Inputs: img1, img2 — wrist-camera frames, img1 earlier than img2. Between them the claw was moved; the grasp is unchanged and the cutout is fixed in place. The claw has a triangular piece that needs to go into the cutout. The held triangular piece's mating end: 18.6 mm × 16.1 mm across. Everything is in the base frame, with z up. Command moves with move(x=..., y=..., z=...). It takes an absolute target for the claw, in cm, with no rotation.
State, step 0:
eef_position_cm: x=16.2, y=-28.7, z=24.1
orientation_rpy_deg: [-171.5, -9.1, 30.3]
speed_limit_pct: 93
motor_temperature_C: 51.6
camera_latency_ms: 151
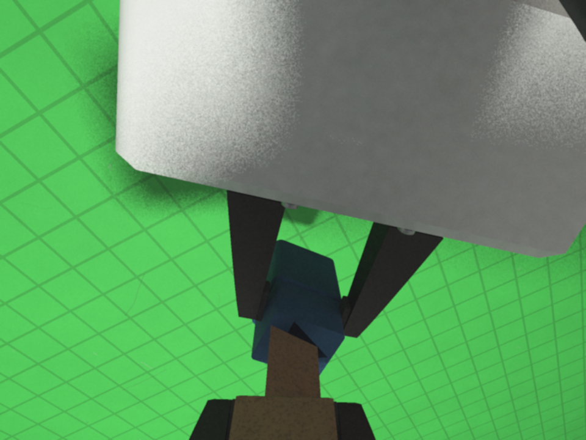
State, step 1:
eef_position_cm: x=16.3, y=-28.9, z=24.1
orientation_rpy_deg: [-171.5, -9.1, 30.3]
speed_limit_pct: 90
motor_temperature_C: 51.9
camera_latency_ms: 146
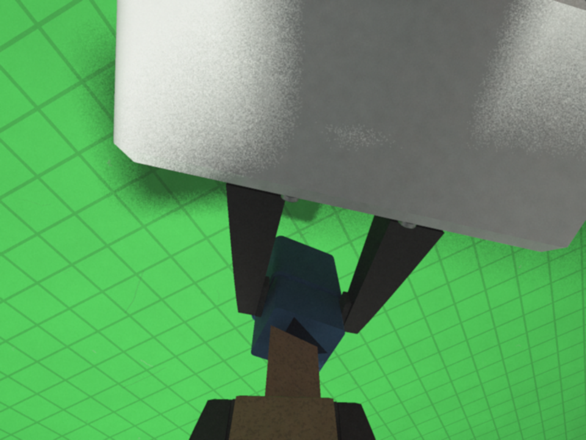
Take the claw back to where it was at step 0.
move(x=16.2, y=-28.7, z=24.1)
